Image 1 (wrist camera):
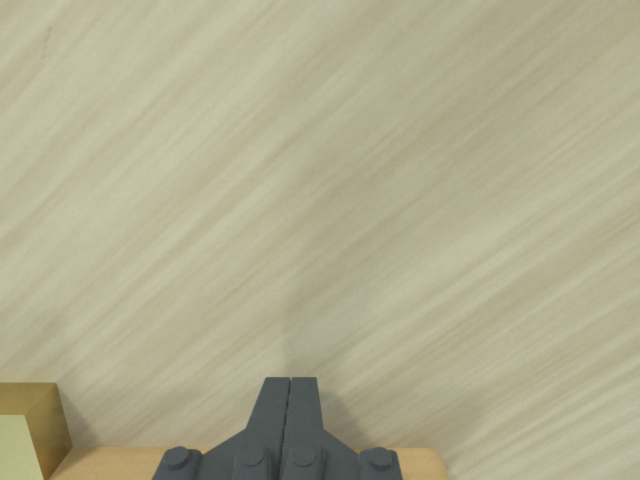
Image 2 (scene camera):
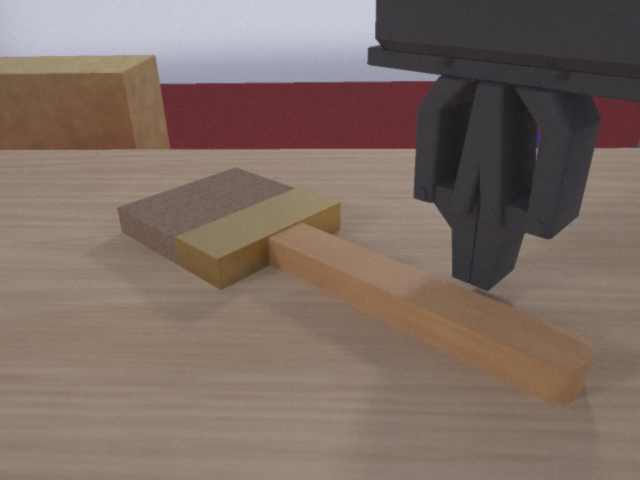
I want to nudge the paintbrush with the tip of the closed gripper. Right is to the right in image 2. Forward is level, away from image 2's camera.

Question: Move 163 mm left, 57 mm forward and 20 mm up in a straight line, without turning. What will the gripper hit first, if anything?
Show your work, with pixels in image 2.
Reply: Path of the gripper's tip: [483, 272] to [72, 172]
Height above the table: 7 mm to 26 mm
After 27 mm, a finger hits the paintbrush at [374, 251].
Answer: The paintbrush
